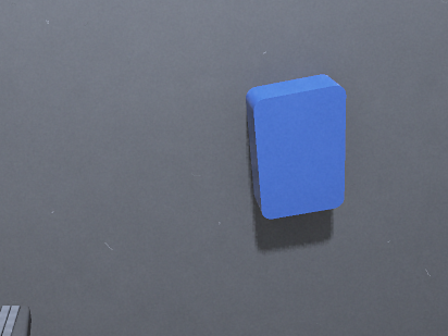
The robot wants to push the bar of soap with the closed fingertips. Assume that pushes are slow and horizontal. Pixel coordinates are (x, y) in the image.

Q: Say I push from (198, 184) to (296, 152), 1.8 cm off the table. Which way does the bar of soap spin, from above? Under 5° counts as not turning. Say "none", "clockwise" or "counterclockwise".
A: none
